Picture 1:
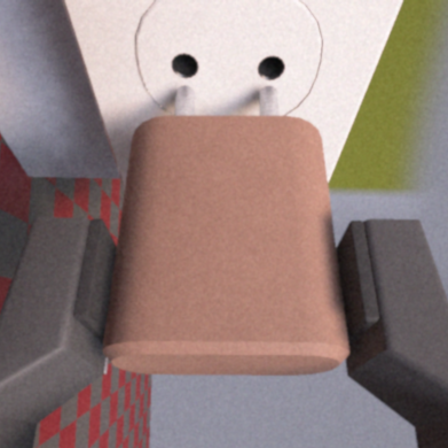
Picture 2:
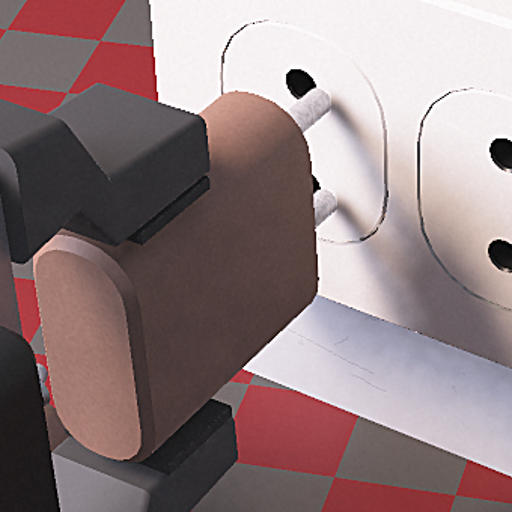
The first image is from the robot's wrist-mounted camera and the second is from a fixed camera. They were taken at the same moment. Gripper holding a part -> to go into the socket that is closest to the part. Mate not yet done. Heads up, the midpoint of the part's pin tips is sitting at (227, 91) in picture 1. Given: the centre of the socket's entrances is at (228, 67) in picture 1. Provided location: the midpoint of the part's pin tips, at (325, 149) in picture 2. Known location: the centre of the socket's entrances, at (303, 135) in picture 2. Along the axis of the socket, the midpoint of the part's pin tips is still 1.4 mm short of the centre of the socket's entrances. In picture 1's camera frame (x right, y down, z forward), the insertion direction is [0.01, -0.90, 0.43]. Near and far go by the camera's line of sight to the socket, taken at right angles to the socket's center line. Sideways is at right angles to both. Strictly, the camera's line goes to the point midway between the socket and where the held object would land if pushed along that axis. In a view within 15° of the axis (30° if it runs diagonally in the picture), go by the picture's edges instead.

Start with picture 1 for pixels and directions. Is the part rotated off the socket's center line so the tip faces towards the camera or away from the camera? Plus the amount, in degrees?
towards, 1°
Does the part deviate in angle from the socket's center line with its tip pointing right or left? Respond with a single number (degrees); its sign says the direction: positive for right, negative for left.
0
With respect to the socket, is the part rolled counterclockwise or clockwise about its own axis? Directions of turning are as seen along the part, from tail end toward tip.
counterclockwise
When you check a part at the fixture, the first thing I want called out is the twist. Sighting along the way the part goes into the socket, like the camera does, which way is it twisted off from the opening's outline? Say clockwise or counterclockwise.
counterclockwise
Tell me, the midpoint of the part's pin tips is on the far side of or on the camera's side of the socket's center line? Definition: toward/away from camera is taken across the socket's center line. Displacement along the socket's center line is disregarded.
far side
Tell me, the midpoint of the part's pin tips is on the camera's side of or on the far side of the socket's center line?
far side
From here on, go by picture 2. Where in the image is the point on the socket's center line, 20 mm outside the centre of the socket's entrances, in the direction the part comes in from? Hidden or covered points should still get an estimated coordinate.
(231, 196)
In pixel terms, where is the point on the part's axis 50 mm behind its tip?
(140, 311)
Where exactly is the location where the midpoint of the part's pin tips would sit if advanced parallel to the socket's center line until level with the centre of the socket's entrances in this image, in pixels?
(330, 145)
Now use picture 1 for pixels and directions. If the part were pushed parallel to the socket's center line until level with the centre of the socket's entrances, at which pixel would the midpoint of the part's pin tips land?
(227, 87)
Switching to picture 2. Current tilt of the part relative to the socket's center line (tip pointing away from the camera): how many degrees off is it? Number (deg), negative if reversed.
1
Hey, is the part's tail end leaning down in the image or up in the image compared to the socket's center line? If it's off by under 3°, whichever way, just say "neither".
neither
